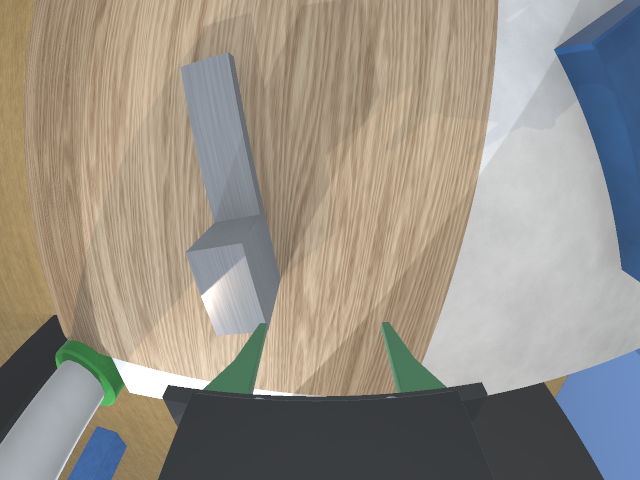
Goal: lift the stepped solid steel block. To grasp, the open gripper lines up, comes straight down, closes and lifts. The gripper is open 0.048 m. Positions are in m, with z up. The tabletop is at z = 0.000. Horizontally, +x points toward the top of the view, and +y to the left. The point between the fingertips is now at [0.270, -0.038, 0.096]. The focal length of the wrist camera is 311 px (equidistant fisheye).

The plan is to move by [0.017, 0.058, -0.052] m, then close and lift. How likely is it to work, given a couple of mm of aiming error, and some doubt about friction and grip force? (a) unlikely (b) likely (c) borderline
b

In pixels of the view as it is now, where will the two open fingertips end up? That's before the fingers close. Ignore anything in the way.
[183, 242] and [262, 242]
